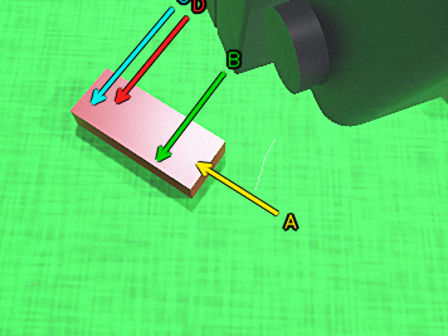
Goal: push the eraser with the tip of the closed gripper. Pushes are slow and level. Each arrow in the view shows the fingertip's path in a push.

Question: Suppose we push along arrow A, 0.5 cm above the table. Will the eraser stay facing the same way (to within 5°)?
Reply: Yes.
